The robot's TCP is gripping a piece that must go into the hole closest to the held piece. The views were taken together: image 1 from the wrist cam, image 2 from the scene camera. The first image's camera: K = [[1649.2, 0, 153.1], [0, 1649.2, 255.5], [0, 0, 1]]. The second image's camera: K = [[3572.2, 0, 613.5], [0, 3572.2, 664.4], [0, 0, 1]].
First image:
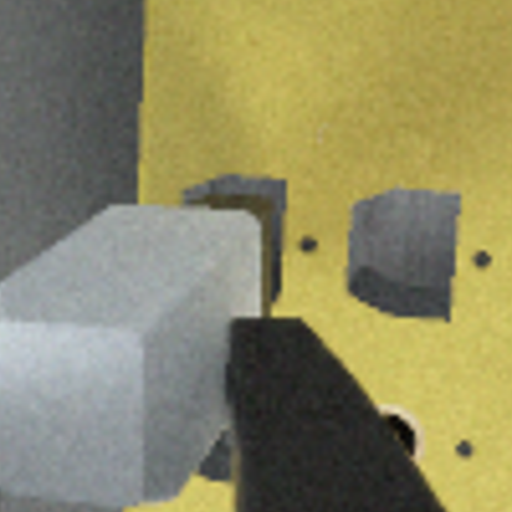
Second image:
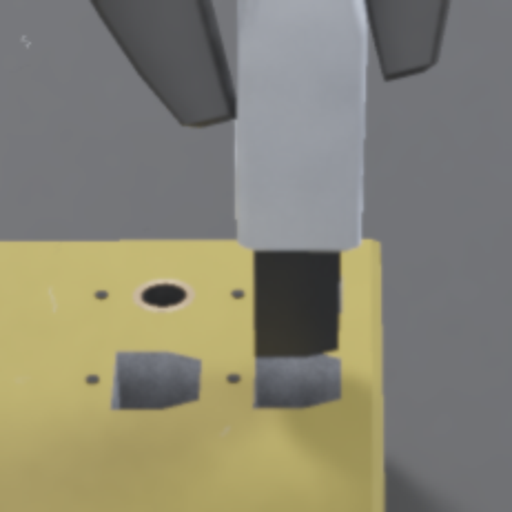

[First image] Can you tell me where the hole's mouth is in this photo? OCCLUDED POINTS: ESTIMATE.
(231, 238)

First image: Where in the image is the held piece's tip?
(221, 256)

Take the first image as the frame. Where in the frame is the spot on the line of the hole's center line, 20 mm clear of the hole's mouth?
(196, 272)

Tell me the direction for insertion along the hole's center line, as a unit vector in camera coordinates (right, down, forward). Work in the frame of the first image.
[0.22, -0.19, 0.96]

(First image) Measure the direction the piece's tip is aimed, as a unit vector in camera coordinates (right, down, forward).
[0.27, -0.23, 0.93]

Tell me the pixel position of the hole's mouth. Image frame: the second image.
(297, 379)

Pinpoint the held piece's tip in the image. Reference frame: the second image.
(295, 333)

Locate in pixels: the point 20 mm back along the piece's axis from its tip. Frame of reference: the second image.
(298, 202)

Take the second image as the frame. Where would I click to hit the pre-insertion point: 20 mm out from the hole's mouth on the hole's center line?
(293, 253)

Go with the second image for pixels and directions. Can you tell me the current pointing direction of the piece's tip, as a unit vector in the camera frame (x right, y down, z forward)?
[-0.07, 0.82, 0.57]

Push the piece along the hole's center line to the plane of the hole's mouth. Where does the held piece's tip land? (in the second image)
(296, 376)

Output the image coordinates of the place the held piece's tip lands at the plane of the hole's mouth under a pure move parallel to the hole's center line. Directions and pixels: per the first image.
(232, 244)

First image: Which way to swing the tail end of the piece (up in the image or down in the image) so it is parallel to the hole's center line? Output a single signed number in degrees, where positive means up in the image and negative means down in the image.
3

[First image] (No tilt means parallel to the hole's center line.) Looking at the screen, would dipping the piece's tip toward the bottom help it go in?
Yes

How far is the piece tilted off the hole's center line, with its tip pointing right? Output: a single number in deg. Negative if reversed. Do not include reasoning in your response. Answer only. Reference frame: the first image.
3

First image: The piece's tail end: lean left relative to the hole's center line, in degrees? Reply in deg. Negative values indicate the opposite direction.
3

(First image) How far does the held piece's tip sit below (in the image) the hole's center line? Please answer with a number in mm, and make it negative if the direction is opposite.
0.8
